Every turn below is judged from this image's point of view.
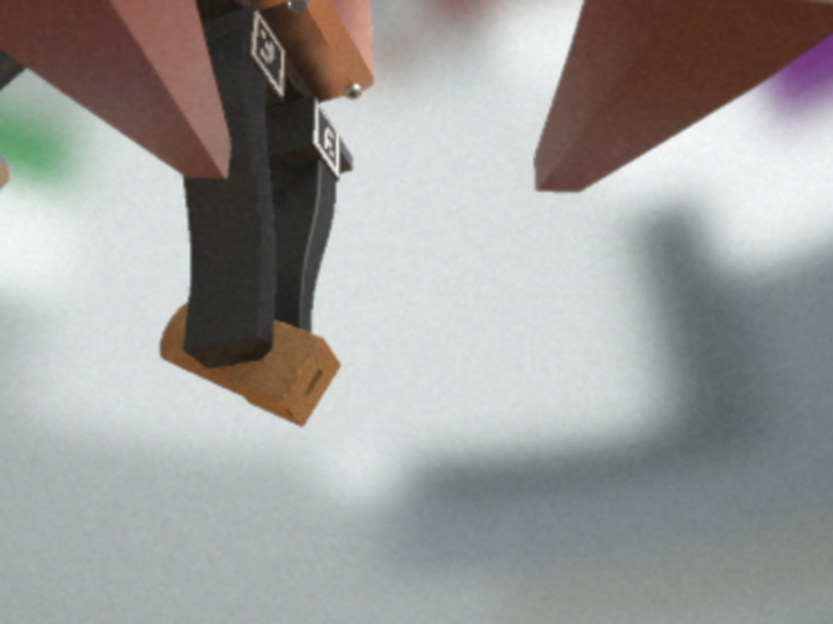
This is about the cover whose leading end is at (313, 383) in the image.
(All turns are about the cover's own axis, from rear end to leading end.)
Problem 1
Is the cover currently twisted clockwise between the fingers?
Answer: Yes
